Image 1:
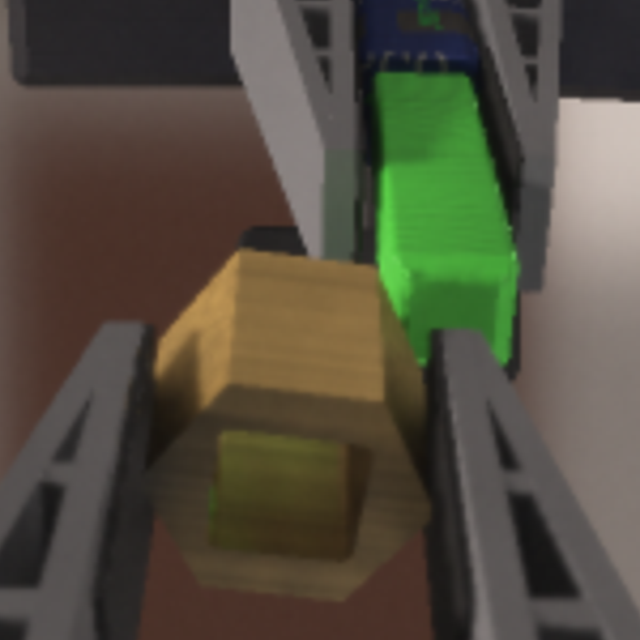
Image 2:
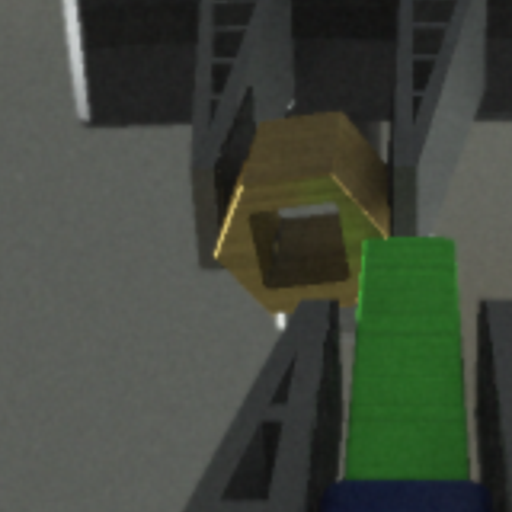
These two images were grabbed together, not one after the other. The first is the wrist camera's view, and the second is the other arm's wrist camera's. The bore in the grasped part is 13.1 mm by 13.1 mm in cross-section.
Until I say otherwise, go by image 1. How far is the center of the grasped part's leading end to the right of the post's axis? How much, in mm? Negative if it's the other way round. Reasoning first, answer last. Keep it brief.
Leading end at (291, 354), post at (452, 321)
Gap along the axis ≈ 4.0 mm
Pushed straight on, it lands at (292, 334)
Its miss has a component of 160.6 px to the left
Scale that way ≈ 10.03 px/mm
Offset = 160.6 / 10.03 = 16.0 mm
So: -16.0
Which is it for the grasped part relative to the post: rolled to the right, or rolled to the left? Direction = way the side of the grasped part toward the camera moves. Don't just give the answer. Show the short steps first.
Across its leading end, its midline runs from (168, 339) to (414, 369)
Matched to the post, that would run from (168, 352) to (415, 357)
So it's rolled about 7° to the right
So: right
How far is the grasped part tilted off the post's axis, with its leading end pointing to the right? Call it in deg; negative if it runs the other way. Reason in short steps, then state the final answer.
Leading end at (291, 354)
20 mm back along its center line: (288, 481)
If it were straight, that would be at (288, 471)
The difference has a component of 1.0 px to the left
At about 11.51 px/mm, that's 1.0 / 11.51 = 0.1 mm
Its rear end leans asin(0.1 / 20) = 0° that way
So: 0
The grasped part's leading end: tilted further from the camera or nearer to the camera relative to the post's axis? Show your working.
If it were straight, the grasped part would be seen about 30° from end-on
It's seen about 34° from end-on
Its rear end leans 34 - 30 = 4° further from the camera, so its leading end points nearer to the camera
So: nearer
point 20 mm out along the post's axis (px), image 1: (469, 431)
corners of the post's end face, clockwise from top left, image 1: (402, 273), (509, 276), (500, 367), (397, 365)
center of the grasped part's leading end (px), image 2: (299, 247)
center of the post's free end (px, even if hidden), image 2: (409, 271)
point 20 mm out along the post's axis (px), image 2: (410, 212)
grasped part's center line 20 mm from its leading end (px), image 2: (310, 185)
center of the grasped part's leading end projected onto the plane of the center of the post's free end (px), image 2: (297, 260)
